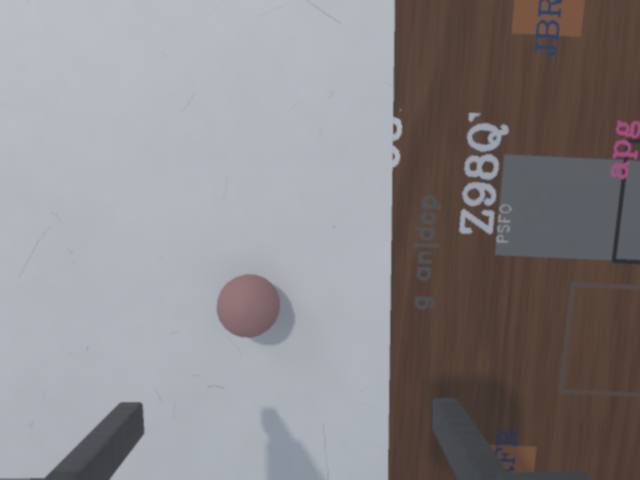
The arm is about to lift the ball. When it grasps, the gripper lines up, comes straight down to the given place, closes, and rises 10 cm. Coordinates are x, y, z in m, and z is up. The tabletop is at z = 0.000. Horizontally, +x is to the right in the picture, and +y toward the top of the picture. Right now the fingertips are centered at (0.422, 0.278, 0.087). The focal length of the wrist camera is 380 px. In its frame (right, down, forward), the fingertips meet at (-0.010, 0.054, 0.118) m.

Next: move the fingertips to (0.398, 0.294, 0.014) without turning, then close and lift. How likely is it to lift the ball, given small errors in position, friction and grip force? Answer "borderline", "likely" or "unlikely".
likely

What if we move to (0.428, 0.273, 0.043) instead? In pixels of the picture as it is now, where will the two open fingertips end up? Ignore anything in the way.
(206, 369) and (415, 367)

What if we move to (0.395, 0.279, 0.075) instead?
(82, 394) and (343, 391)
